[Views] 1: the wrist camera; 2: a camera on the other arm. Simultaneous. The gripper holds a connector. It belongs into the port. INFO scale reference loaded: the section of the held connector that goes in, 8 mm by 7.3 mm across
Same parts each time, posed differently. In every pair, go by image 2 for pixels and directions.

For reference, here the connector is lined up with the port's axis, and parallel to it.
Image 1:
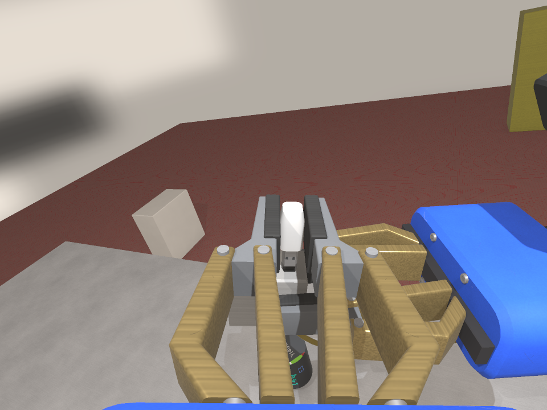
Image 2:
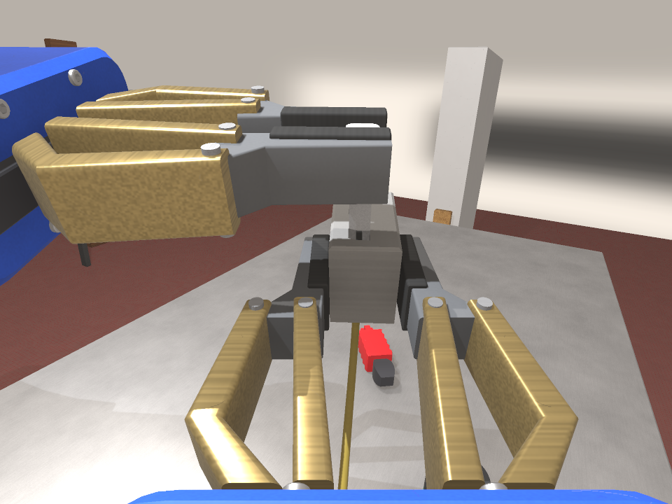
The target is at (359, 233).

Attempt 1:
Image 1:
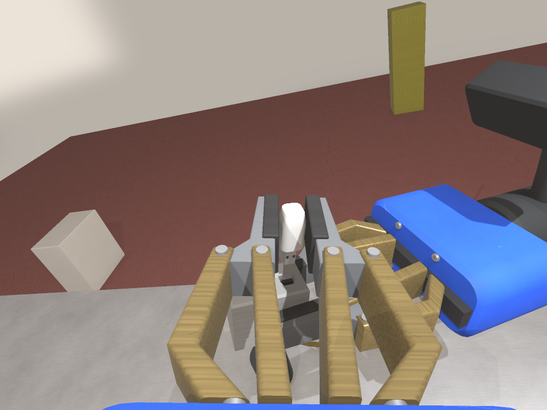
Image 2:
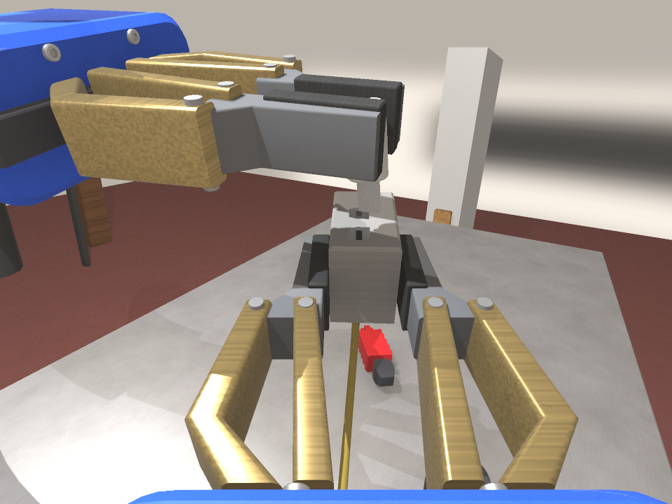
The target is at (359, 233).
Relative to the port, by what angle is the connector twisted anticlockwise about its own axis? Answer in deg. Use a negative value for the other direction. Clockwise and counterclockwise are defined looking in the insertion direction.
-1.5

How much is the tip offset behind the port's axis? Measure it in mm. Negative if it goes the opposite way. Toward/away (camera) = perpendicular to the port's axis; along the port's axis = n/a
-0.8

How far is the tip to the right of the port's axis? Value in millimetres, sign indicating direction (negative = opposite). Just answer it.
+3.3

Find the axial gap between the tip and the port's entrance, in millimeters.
11.5 mm

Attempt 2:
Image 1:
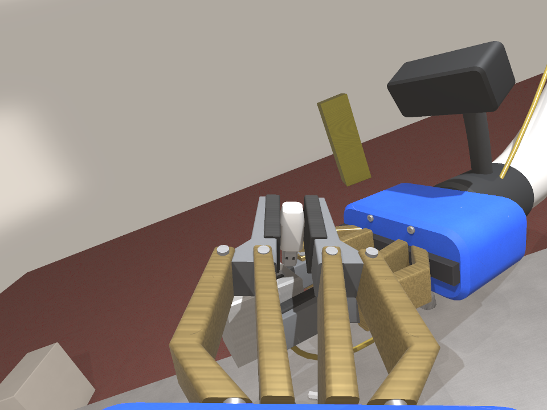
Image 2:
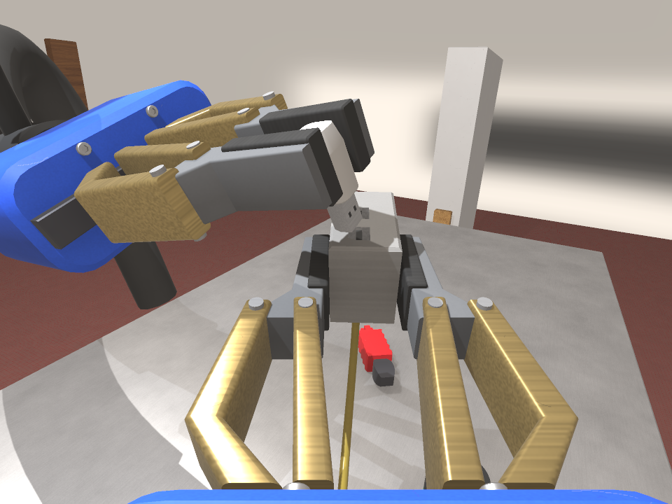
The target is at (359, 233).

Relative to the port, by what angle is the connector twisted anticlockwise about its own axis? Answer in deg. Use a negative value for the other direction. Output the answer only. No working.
-27.5

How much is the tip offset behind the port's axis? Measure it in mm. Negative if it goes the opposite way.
-6.3

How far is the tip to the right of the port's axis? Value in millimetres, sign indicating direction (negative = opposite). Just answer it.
-3.8

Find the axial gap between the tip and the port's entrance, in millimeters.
7.3 mm

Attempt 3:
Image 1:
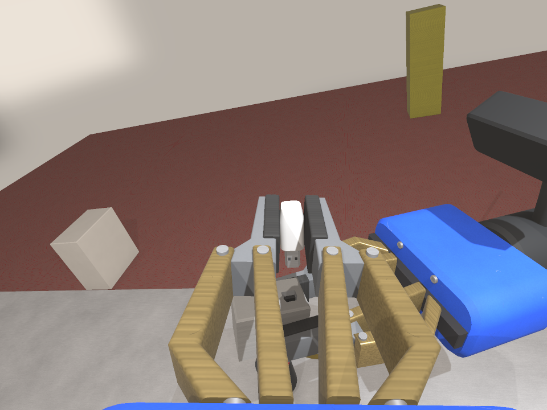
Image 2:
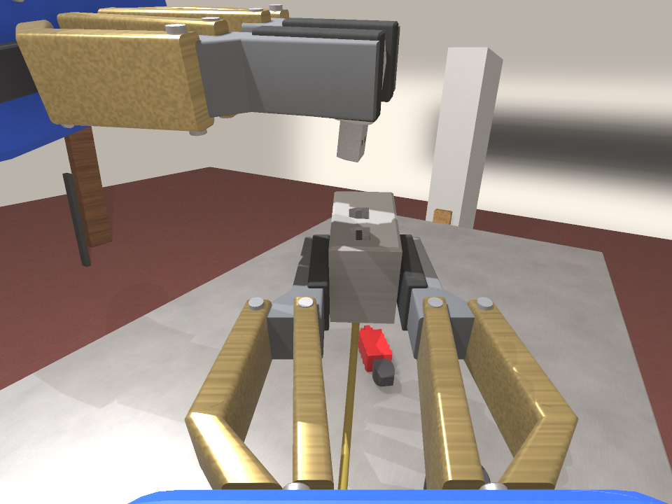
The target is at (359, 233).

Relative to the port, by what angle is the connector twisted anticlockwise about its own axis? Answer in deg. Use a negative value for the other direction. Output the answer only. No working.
-14.4

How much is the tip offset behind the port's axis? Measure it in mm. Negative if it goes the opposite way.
+0.8

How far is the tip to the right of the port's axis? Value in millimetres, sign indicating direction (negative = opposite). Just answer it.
-3.7

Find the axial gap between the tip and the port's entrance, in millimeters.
28.6 mm
